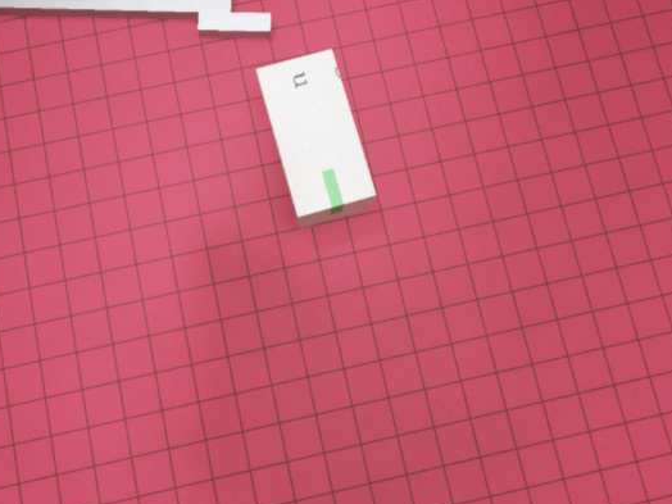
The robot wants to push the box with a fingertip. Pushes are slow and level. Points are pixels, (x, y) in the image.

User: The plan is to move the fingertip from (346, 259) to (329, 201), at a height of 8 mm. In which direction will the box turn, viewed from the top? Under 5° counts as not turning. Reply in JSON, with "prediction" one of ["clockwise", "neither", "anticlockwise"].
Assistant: {"prediction": "neither"}
